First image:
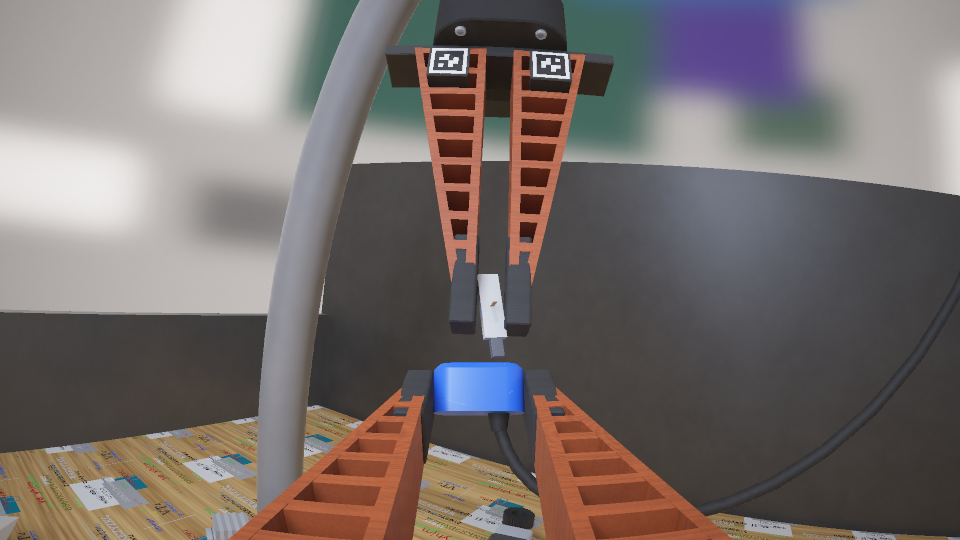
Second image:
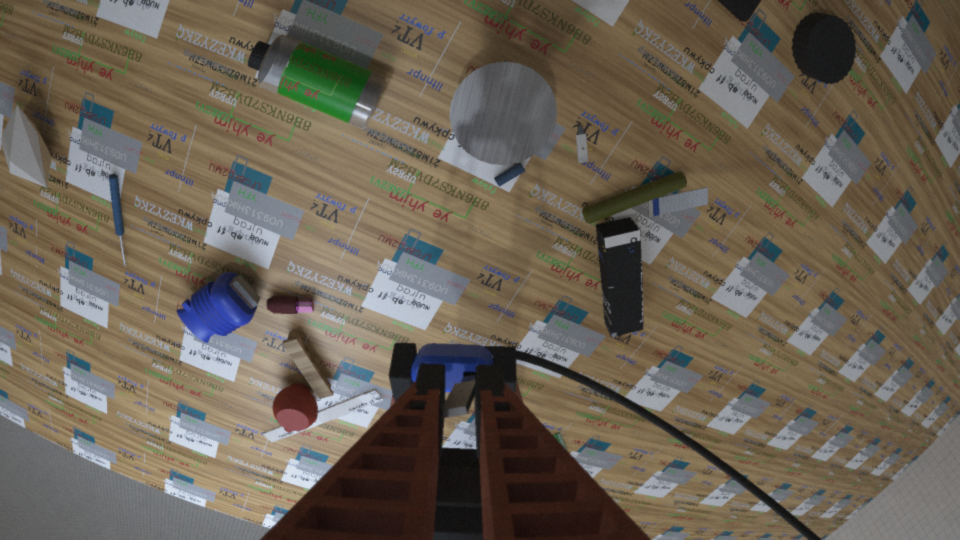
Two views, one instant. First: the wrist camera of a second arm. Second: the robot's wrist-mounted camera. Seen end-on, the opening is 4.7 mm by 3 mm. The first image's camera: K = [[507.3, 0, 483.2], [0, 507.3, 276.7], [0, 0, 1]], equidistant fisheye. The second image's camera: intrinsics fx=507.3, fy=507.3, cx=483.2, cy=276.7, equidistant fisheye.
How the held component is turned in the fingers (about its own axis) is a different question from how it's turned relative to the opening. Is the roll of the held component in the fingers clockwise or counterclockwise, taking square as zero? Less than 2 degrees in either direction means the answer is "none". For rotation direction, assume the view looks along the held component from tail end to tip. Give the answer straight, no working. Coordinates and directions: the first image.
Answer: Counterclockwise

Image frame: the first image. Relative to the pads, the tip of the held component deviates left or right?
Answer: Right

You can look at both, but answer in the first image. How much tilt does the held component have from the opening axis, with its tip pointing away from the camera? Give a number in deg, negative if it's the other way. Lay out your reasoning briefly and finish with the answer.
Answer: Tip at (498, 356)
30 mm back along its center line: (486, 275)
If it were straight, that would be at (496, 273)
The difference has a component of 1.1 px farther from the camera
At about 1.04 px/mm, that's 1.1 / 1.04 = 1.1 mm
Its tail end leans asin(1.1 / 30) = 2° that way, so its tip points closer to the camera
Answer: -2

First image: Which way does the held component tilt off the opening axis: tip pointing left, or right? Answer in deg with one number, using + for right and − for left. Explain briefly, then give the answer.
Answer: Tip at (498, 356)
30 mm back along its center line: (486, 275)
If it were straight, that would be at (496, 273)
The difference has a component of 10.2 px left
At about 2.82 px/mm, that's 10.2 / 2.82 = 3.6 mm
Its tail end leans asin(3.6 / 30) = 7° that way, so its tip points right
Answer: 7
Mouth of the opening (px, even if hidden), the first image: (498, 366)
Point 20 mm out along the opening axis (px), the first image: (497, 309)
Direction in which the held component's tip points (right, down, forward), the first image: [0.13, 0.91, -0.40]
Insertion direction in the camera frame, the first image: [0.01, 0.93, -0.37]
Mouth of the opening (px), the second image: (469, 375)
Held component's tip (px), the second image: (469, 378)
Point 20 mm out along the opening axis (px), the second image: (467, 398)
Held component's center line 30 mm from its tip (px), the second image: (453, 412)
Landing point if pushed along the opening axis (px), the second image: (469, 375)
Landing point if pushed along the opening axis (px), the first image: (498, 366)
